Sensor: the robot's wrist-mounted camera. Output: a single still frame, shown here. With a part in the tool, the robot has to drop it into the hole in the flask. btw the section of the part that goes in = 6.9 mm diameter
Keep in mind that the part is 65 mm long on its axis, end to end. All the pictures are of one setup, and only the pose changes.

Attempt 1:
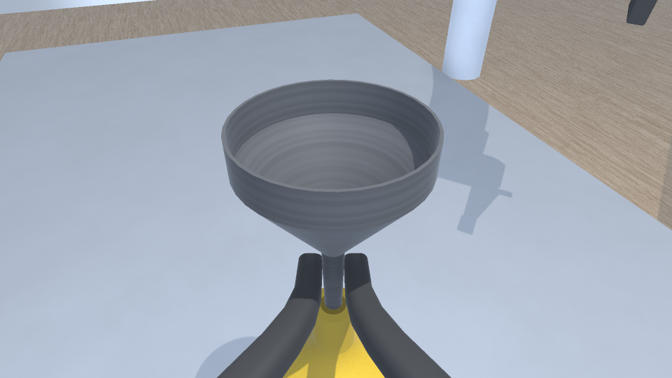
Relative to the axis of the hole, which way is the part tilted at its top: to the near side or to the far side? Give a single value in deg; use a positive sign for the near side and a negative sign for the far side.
0
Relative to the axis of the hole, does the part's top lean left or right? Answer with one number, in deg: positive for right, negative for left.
0
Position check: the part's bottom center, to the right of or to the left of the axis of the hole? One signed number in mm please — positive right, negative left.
0.0
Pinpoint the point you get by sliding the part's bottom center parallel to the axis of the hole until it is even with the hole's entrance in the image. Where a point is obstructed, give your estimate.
(333, 303)

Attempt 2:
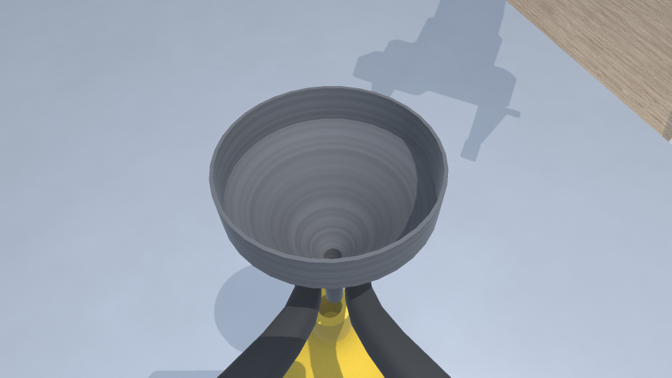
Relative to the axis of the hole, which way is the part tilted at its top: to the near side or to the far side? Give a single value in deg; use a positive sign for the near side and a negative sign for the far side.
-3
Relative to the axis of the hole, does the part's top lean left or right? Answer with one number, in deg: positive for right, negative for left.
1
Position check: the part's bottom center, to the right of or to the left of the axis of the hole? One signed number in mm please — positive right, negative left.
1.9
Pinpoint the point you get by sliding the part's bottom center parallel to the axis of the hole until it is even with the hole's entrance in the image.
(335, 305)

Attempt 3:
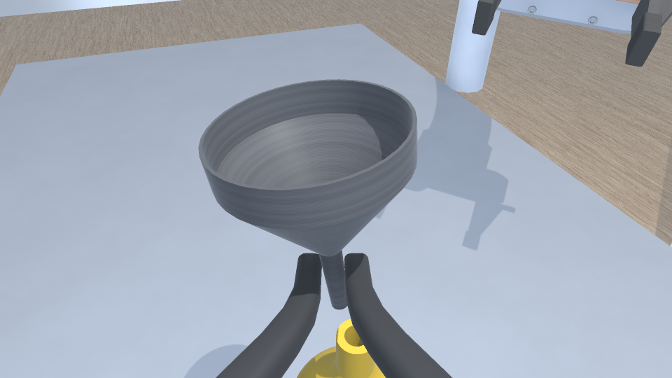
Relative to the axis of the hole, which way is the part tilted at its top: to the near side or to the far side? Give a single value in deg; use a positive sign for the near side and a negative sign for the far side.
-1
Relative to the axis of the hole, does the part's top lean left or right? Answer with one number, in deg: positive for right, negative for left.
-7
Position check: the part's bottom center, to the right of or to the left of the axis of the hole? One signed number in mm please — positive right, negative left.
-5.9
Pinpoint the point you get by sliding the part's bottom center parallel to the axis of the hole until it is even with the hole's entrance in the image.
(339, 339)

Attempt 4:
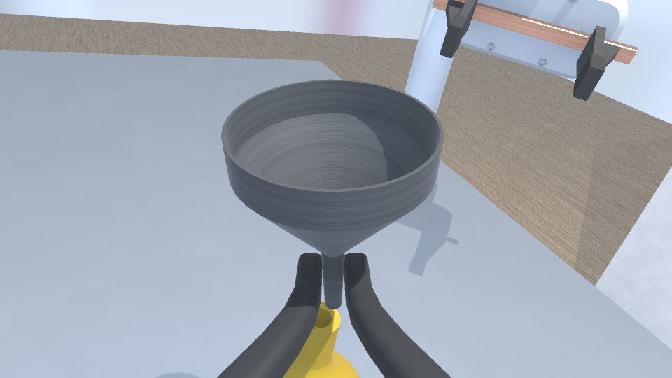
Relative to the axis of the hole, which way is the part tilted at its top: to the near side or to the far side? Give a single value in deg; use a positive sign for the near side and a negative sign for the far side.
7
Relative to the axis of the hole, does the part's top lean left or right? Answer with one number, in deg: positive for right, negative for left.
-8
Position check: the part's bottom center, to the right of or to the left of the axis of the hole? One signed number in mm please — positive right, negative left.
3.4
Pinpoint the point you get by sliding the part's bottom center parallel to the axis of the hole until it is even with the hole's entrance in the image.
(328, 323)
